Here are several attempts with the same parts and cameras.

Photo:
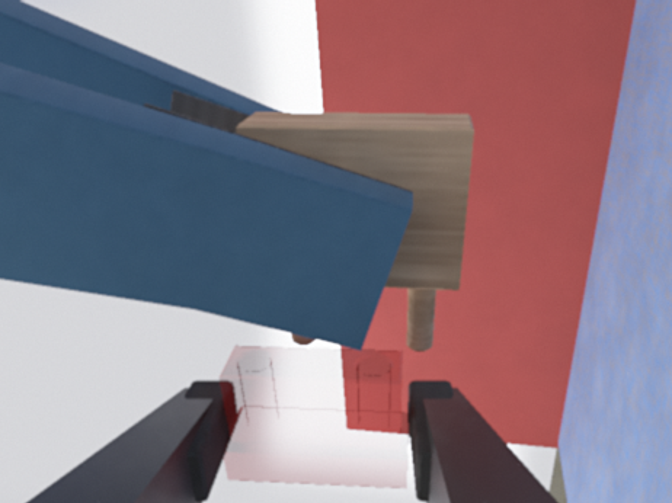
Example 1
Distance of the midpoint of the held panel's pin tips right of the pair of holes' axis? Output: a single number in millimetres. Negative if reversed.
8.4
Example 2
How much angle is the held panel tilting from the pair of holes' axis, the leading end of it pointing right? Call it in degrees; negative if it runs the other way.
0

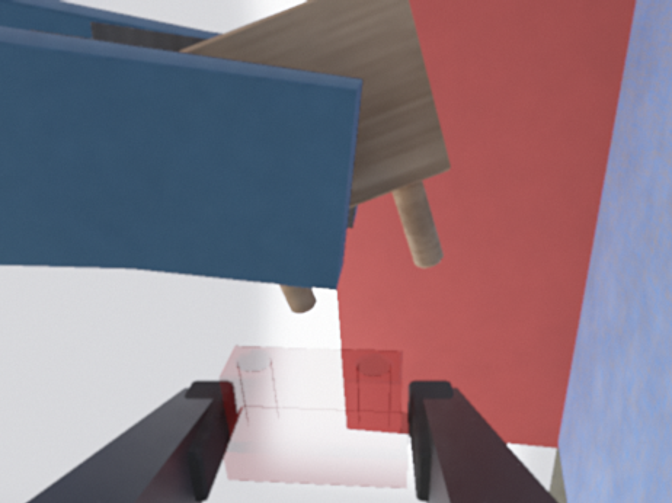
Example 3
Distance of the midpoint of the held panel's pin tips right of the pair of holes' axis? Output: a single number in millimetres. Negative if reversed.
9.2
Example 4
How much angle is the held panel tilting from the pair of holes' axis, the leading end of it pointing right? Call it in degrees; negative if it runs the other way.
18
